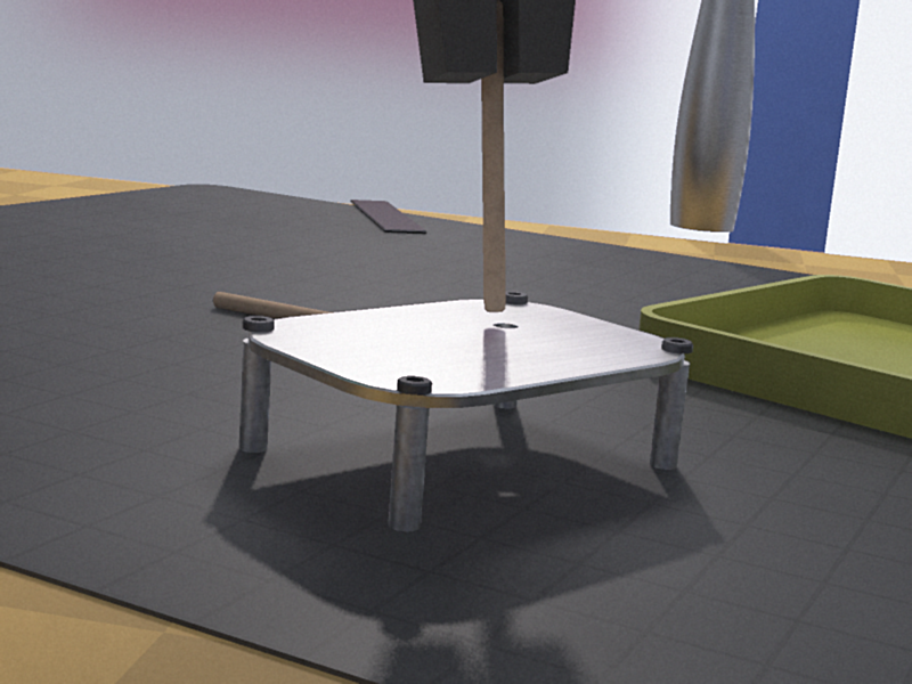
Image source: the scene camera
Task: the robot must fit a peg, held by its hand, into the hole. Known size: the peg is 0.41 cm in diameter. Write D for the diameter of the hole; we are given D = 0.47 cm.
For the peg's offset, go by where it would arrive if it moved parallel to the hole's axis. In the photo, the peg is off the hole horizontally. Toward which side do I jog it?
The right side

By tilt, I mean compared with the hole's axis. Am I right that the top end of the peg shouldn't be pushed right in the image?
No

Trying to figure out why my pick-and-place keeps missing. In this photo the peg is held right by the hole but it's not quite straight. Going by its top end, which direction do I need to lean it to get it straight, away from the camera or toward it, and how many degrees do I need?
Toward the camera, 7.6°

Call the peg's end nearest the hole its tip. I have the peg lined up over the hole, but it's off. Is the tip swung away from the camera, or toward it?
Toward the camera.

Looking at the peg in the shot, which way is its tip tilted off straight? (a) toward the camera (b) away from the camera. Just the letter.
a
